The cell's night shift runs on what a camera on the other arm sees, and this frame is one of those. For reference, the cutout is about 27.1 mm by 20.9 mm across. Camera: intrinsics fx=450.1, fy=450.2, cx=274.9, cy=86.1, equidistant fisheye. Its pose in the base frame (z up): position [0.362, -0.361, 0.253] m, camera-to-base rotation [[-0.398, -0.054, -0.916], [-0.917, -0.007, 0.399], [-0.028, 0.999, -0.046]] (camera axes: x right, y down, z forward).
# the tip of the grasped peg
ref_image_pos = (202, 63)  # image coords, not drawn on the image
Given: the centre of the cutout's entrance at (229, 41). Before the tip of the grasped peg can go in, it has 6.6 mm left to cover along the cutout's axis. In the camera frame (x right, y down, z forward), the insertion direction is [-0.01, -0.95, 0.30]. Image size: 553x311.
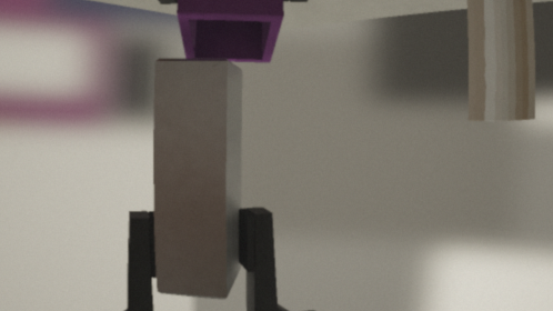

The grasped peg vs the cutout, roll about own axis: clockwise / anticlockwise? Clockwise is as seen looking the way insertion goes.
anticlockwise
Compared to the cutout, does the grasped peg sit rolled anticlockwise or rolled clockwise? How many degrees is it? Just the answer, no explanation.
anticlockwise, 10.7 degrees
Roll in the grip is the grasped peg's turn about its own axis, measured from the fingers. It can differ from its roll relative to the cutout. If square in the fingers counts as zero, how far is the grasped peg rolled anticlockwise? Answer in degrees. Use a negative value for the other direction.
24.3
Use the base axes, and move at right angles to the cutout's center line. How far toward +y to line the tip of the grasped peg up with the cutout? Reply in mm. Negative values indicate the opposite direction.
-6.4
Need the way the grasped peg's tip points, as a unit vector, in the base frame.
[-0.01, 0.02, -1.00]
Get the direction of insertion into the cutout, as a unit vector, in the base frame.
[-0.22, 0.14, -0.97]
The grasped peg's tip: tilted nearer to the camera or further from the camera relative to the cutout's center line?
nearer
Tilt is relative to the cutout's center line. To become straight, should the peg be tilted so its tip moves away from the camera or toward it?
It should be tilted so its tip moves away from the camera.
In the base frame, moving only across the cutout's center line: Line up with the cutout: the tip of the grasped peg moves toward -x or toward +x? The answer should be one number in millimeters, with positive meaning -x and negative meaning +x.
3.2
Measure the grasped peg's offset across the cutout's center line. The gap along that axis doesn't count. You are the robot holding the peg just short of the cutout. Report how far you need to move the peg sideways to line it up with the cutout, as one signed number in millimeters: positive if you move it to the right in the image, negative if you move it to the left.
+7.2 mm
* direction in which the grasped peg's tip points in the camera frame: [0.01, -1.00, 0.07]
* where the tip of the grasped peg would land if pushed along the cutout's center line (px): (203, 41)
